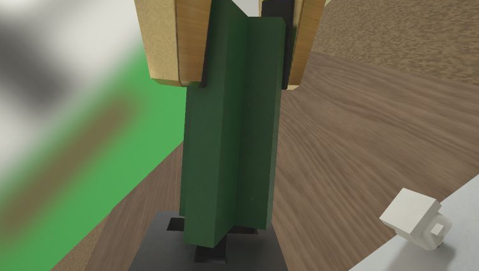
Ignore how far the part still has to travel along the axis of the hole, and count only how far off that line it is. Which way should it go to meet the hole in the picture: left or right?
Left
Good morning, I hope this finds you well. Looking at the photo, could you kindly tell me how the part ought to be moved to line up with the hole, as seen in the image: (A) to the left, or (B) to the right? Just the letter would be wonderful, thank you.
A
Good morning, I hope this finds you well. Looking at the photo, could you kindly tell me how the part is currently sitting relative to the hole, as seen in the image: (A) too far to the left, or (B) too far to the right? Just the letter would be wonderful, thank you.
B
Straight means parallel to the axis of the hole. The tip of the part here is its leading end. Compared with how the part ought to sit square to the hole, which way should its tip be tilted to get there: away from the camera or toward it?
Away from the camera
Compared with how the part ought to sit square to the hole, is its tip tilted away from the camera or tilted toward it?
Toward it
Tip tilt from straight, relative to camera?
3° toward the camera.
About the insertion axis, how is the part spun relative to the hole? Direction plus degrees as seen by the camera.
CW 19°
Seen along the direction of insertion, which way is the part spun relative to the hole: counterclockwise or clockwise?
It's spun clockwise.
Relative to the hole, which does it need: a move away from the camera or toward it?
away
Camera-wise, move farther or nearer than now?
Farther
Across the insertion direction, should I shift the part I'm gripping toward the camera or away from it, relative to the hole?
I should shift it away from the camera.
